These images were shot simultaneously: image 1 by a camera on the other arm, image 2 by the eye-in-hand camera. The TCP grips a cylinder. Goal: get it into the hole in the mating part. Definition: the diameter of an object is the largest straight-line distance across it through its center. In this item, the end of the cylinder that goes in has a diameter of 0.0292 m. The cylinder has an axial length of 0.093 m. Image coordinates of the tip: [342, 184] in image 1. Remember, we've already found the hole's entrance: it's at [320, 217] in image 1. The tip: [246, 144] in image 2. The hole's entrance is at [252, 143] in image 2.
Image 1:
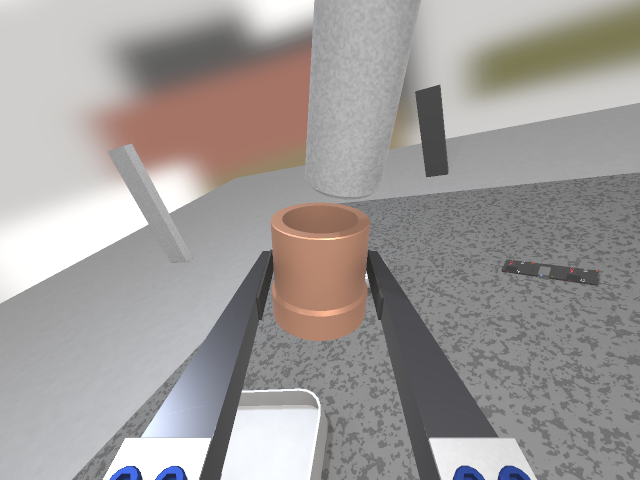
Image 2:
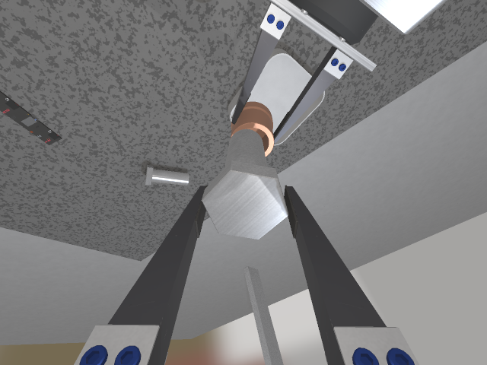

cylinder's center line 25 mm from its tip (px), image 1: [351, 115]
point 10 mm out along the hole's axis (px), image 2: [252, 148]
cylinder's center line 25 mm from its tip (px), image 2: [246, 156]
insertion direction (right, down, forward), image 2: [0.03, -0.64, 0.76]
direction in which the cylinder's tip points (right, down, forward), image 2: [0.01, -0.49, 0.87]
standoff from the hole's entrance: 15.6 mm
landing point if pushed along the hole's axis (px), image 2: [246, 136]
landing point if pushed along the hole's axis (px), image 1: [340, 221]
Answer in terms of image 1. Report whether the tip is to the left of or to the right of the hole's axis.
right
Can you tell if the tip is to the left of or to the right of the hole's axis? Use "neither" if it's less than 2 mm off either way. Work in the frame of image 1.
right
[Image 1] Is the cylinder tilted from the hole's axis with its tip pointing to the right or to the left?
left
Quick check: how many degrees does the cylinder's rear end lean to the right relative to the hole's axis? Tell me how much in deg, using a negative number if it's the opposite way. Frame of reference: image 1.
4
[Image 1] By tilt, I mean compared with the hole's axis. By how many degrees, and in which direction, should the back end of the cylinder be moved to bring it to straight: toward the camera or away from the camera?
10°, away from the camera
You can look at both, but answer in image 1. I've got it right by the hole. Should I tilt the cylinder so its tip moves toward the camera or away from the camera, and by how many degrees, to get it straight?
Tip toward the camera, 10°
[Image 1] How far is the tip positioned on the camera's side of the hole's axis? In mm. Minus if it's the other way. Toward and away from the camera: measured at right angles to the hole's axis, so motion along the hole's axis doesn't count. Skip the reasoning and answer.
3.7
